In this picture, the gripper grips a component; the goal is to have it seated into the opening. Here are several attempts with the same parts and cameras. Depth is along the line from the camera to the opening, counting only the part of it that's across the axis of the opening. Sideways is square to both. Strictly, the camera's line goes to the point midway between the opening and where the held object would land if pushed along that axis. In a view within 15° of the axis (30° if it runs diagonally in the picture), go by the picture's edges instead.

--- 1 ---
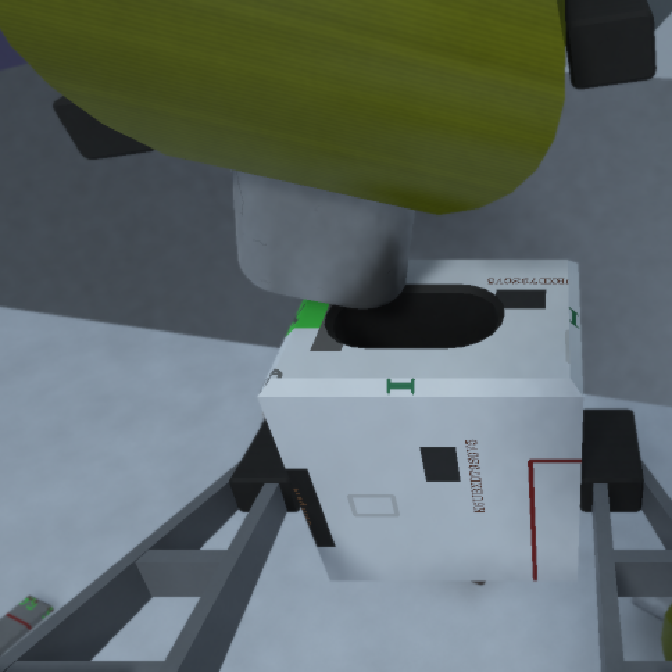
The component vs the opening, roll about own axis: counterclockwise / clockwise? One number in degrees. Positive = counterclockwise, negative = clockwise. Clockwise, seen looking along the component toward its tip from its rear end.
0
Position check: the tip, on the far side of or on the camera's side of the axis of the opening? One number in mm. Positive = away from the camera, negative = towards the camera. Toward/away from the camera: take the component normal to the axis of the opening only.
10
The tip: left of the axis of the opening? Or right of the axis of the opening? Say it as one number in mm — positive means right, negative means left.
-12
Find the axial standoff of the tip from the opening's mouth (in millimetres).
3 mm

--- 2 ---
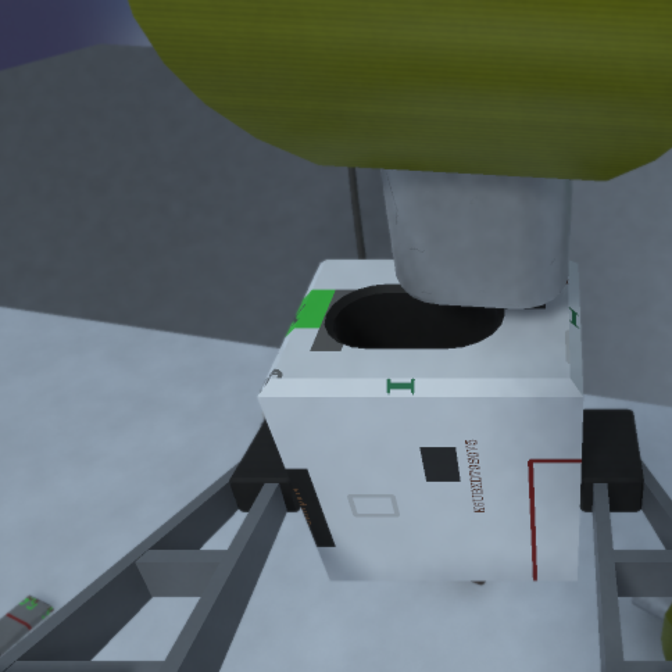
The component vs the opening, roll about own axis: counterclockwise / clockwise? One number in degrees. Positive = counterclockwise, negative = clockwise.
-3
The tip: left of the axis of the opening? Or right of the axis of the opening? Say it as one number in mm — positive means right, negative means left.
10
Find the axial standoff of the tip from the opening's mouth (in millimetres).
6 mm

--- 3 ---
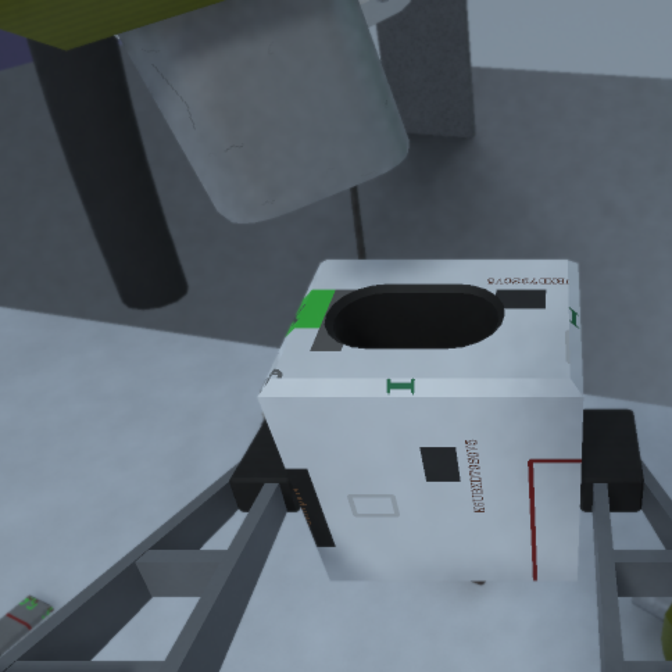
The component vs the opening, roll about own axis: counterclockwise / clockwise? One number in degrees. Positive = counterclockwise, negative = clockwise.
29
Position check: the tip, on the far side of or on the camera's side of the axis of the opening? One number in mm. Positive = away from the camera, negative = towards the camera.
-1
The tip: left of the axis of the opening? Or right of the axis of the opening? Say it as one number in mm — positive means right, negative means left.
-9
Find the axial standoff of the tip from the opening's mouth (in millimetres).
23 mm

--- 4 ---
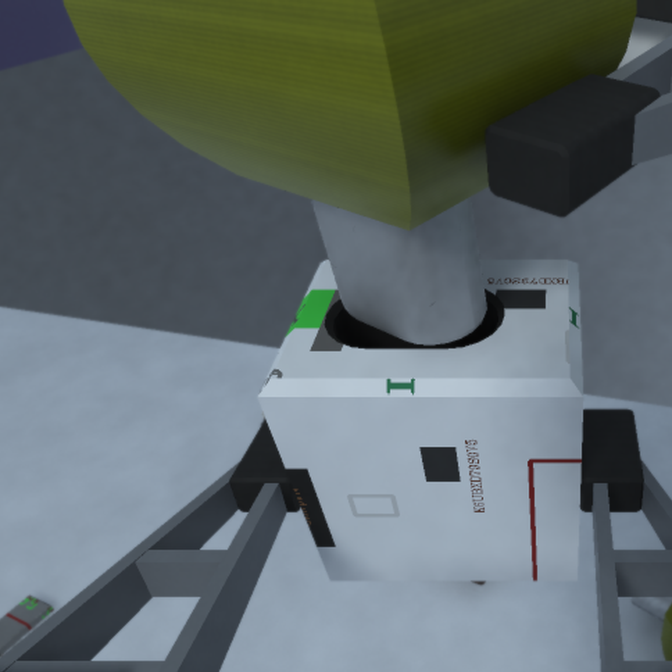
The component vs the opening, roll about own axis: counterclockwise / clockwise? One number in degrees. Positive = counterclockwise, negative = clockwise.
-36
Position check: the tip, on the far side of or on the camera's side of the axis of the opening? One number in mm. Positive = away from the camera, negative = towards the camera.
0
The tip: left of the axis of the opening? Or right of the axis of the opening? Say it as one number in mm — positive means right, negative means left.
0
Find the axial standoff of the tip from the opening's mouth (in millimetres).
1 mm

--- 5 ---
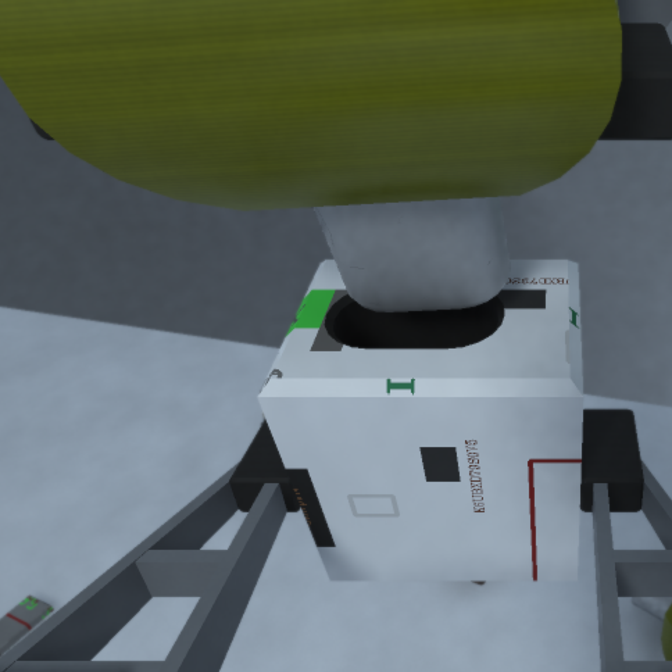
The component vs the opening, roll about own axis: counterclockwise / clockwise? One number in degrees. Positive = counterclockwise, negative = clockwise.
0
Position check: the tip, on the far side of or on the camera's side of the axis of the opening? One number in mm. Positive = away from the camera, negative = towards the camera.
2
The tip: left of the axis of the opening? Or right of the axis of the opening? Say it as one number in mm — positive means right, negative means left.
3
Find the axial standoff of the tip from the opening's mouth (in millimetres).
5 mm

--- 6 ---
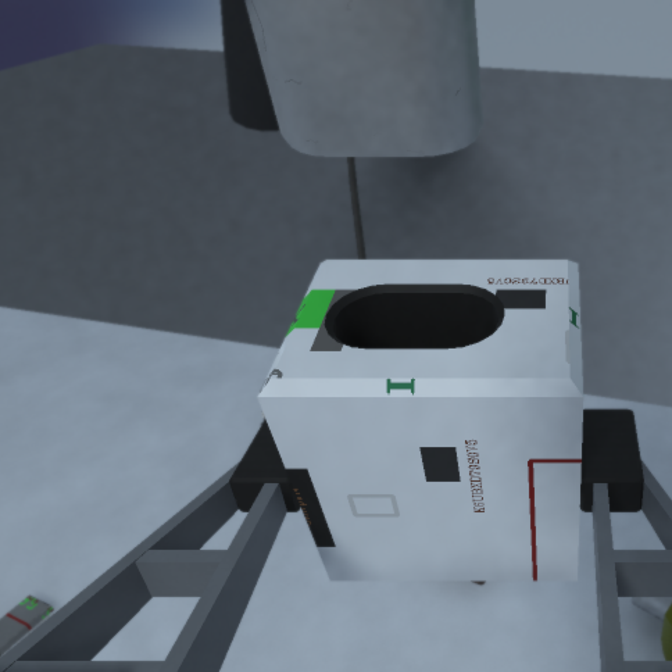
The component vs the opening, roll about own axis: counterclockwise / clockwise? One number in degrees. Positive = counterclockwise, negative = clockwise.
0
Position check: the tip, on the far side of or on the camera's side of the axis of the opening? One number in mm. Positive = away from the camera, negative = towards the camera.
0
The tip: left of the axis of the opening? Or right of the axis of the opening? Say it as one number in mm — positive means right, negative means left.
0
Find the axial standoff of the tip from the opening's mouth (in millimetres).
28 mm

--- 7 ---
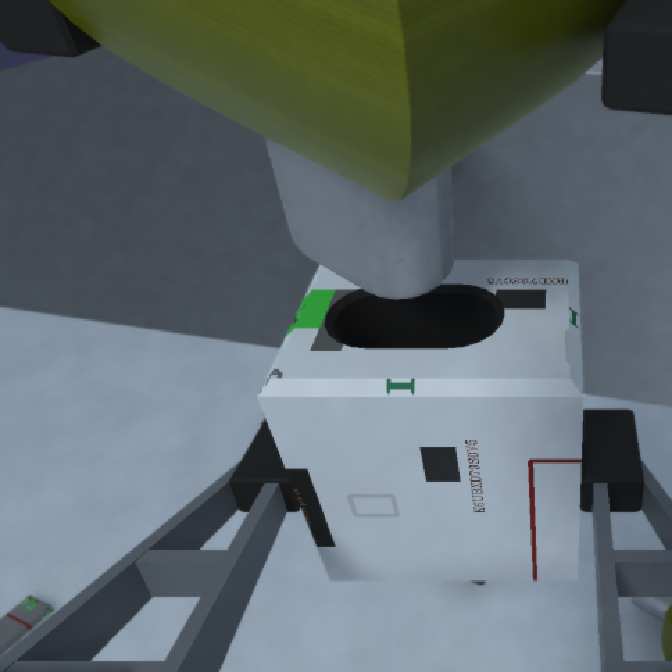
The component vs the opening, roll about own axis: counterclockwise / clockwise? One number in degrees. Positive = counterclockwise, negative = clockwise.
-34
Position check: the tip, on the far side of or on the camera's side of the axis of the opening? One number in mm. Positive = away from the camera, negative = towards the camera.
0
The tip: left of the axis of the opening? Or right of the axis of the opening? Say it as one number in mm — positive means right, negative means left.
-4
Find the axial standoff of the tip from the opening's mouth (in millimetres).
12 mm

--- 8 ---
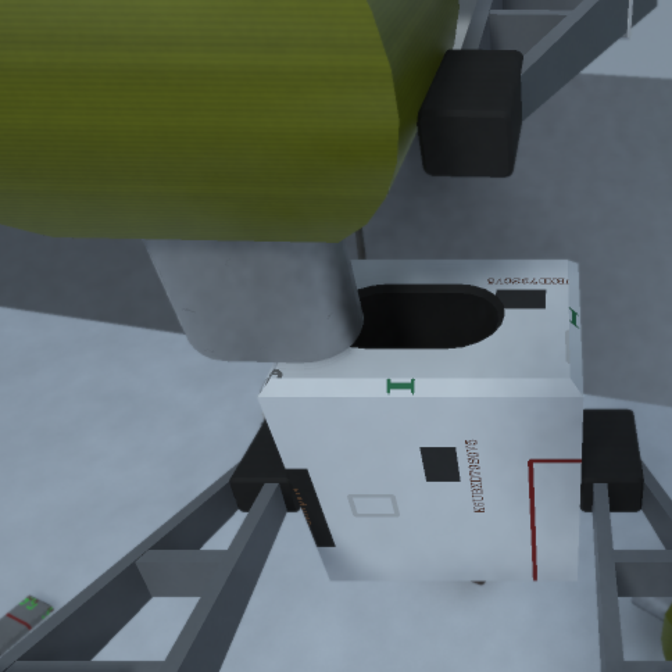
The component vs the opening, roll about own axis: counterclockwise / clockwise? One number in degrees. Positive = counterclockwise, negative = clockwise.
-2
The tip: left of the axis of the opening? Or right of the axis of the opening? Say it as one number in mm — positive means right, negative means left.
-19
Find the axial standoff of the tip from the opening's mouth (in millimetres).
1 mm
